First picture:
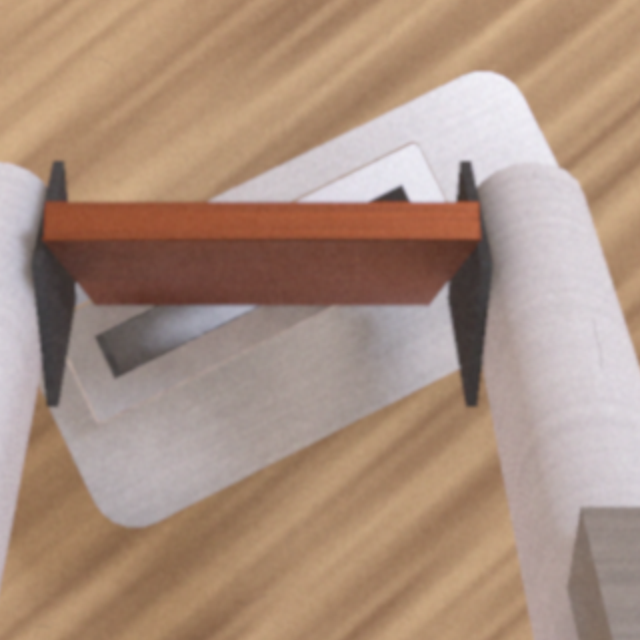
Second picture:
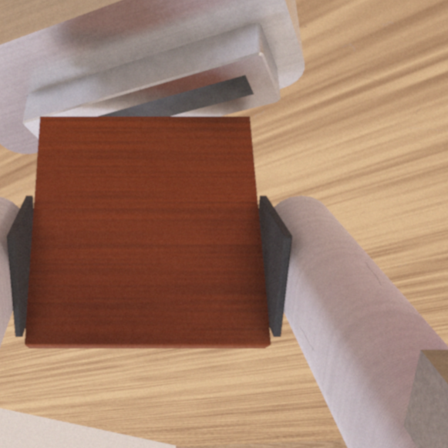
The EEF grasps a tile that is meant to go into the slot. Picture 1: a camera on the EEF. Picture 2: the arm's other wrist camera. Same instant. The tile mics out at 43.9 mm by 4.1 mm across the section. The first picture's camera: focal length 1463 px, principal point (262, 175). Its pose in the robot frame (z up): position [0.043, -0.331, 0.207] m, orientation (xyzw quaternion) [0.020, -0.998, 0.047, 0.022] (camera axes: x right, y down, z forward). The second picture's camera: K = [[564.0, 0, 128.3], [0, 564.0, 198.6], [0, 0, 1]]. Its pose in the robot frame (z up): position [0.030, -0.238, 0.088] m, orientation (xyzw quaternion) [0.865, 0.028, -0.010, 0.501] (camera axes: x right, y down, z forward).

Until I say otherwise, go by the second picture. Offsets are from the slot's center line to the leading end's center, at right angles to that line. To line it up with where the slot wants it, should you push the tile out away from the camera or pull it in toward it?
Push out

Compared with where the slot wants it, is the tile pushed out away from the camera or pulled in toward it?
Pulled in
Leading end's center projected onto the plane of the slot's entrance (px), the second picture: (145, 108)
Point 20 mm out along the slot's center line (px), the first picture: (267, 277)
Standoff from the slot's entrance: 3.2 mm
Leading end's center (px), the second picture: (144, 120)
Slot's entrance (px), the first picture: (259, 280)
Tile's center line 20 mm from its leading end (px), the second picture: (145, 208)
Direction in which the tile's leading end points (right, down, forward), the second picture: [0.00, -0.93, 0.38]
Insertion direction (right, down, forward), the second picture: [0.05, -0.87, 0.50]

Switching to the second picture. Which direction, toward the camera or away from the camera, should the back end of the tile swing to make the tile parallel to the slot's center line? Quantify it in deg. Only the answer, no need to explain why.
8 degrees toward

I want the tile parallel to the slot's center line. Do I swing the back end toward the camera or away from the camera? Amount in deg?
8 degrees toward
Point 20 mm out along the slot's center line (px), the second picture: (142, 192)
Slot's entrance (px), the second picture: (145, 113)

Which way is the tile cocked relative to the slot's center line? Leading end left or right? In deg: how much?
3 degrees left

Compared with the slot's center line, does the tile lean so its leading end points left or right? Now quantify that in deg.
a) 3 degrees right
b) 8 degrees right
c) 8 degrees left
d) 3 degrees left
d
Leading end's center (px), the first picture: (262, 290)
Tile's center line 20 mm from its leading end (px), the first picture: (262, 265)
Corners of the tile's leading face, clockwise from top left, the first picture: (95, 275), (428, 275), (429, 306), (95, 306)

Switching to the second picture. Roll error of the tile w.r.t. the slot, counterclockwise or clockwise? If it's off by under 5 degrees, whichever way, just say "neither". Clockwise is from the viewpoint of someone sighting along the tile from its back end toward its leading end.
Clockwise

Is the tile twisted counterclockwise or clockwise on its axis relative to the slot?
Clockwise
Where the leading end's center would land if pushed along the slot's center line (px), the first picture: (261, 291)

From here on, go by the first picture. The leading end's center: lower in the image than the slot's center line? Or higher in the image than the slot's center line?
Lower
